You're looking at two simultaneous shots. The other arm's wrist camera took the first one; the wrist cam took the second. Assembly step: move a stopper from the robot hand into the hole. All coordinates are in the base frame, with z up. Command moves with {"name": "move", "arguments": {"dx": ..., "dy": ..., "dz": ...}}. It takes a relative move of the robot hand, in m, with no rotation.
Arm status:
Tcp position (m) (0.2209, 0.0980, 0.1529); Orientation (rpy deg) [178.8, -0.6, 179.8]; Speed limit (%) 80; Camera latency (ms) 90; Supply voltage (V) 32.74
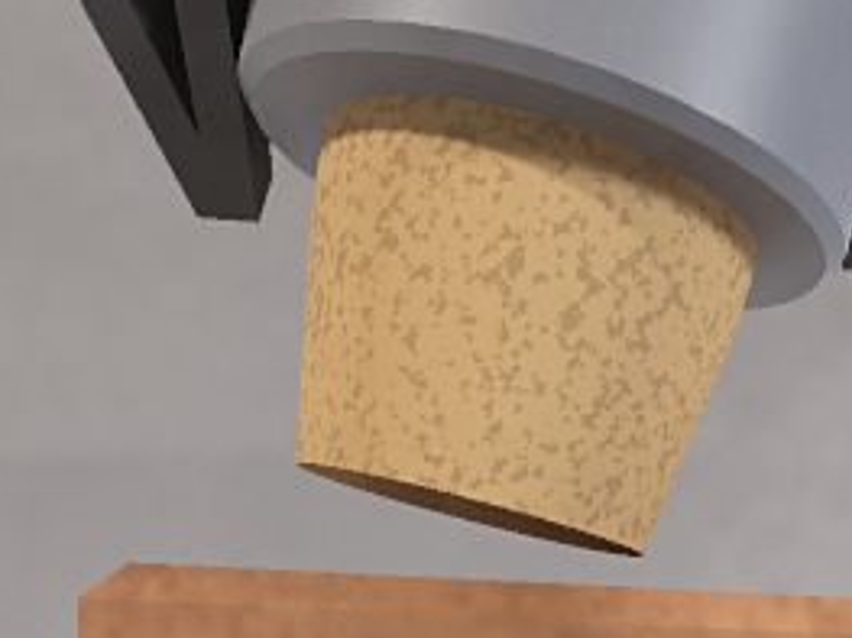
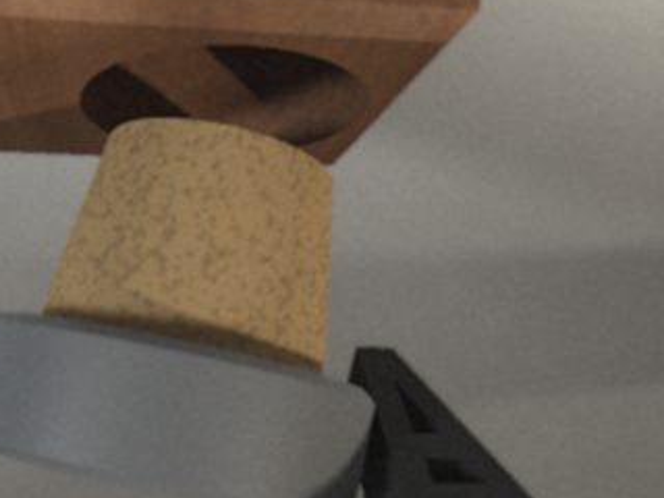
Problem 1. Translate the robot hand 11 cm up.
{"name": "move", "arguments": {"dx": 0.0000, "dy": 0.0000, "dz": 0.1100}}
